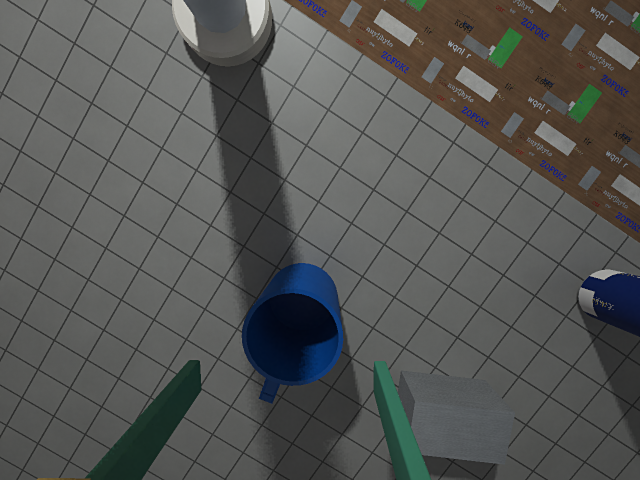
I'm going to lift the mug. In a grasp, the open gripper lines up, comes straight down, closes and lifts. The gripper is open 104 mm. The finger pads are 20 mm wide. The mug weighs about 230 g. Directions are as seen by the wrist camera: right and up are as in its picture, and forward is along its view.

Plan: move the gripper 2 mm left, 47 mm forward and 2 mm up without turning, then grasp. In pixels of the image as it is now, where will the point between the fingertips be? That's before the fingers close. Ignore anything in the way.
[290, 344]

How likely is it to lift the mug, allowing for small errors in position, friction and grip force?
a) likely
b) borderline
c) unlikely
b

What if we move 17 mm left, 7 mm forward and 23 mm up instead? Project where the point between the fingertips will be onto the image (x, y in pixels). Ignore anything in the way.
[261, 333]

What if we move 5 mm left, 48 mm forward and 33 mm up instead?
[286, 303]
